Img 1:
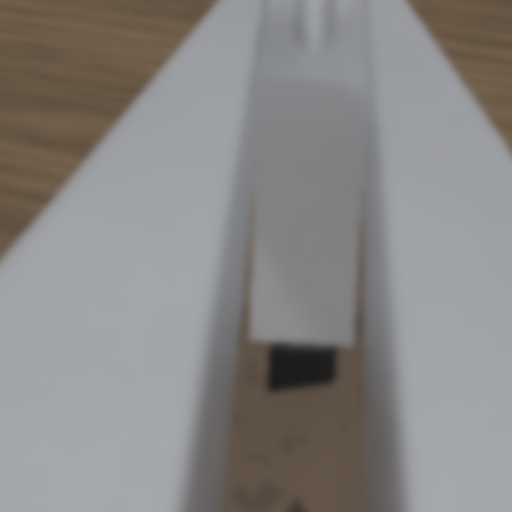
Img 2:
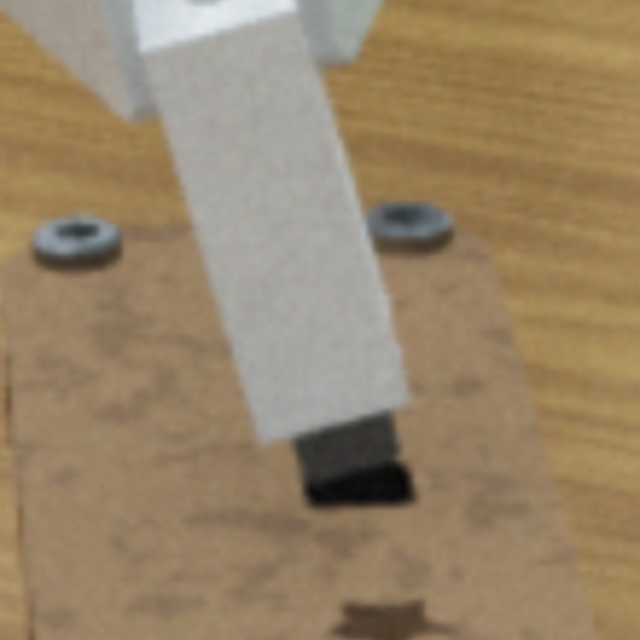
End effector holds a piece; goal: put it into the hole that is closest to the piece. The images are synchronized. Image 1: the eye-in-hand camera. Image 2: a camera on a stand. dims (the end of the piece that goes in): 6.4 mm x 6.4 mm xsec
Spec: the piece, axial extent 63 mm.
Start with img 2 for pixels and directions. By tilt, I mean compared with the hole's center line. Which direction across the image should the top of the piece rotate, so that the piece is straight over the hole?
Right
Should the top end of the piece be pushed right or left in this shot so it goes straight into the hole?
Right.
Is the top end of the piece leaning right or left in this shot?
Left.
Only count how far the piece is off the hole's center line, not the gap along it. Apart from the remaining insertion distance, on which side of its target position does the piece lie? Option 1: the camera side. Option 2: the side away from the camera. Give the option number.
1
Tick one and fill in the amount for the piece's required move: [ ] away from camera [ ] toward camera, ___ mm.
Away from camera, 1.3 mm
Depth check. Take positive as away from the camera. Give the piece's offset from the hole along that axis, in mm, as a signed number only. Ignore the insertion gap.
-1.3
